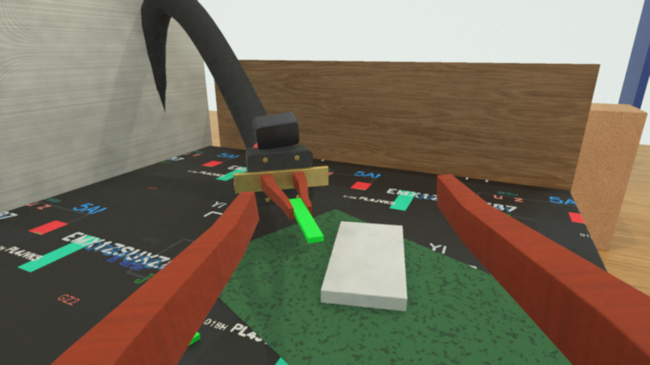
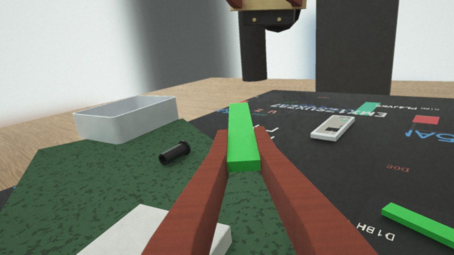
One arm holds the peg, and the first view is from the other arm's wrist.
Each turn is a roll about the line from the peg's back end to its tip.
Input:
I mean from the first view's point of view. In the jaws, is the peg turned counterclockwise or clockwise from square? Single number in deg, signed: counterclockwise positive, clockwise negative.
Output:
1
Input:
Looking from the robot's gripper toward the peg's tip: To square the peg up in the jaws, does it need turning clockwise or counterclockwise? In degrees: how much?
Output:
Counterclockwise, 1°
